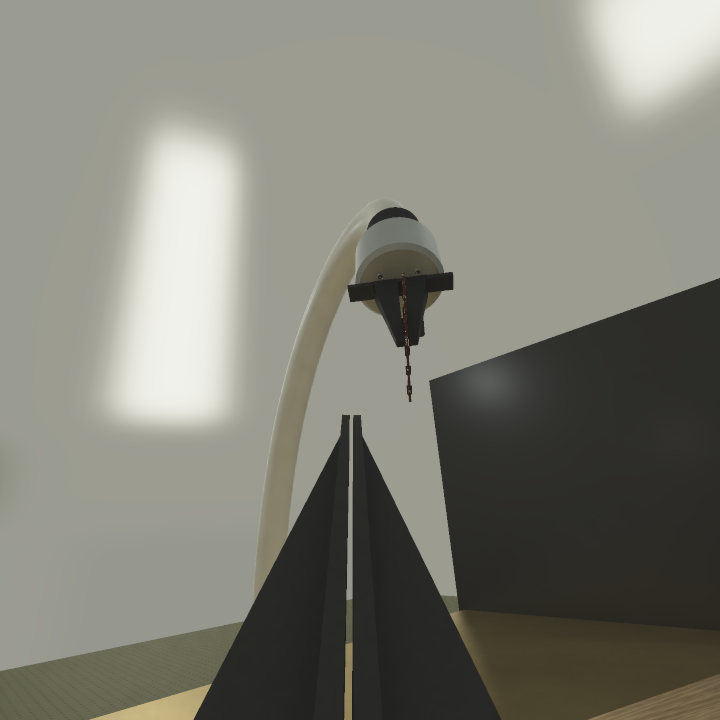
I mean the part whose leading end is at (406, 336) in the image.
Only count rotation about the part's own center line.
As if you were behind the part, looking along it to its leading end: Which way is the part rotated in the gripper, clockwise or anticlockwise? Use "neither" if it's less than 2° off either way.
anticlockwise
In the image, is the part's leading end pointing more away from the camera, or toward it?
toward
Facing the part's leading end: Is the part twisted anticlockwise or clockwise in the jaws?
clockwise
